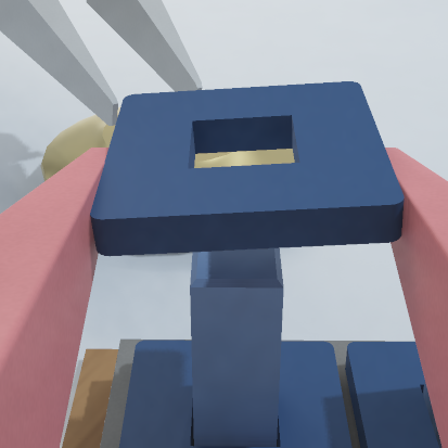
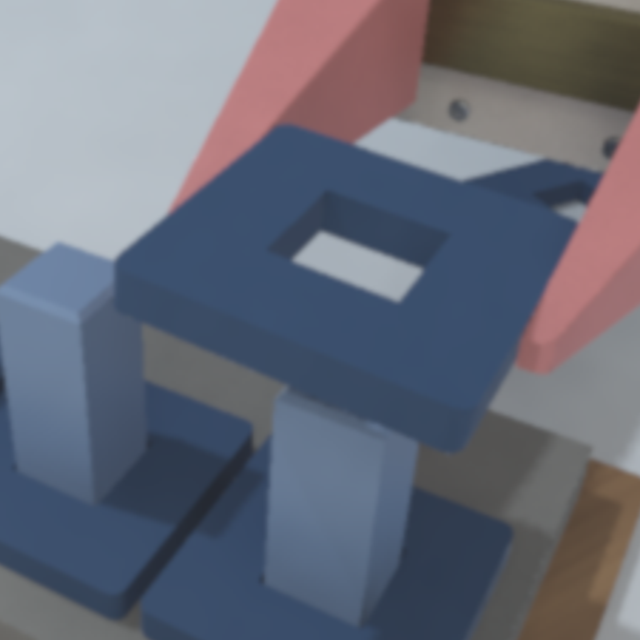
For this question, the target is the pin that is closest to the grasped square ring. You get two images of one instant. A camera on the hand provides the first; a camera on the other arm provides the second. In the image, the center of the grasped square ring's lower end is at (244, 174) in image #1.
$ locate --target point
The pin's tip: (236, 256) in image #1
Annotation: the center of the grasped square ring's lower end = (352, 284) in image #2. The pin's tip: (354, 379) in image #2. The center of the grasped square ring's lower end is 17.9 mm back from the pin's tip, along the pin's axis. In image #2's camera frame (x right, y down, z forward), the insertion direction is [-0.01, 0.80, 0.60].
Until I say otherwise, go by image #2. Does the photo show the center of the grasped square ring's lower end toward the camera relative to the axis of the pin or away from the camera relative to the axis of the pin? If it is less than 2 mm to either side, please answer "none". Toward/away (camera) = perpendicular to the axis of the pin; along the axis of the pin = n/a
none

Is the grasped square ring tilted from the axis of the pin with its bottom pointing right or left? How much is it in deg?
3.9° left

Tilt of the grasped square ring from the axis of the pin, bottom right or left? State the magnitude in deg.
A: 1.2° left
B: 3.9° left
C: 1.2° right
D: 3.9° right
B

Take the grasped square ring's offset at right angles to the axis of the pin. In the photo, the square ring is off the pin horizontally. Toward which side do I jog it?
The right side

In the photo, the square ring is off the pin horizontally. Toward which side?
The left side
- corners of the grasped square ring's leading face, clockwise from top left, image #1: (128, 125), (358, 112), (404, 243), (94, 258)
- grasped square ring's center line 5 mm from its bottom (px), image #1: (243, 151)
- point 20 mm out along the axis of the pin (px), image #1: (237, 167)
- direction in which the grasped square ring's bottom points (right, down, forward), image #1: [0.07, 0.86, 0.50]
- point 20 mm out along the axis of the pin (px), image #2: (366, 272)
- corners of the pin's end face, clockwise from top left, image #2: (330, 336), (421, 368), (381, 427), (285, 391)
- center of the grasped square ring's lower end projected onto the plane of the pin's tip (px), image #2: (342, 380)
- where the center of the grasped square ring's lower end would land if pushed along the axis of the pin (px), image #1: (243, 253)
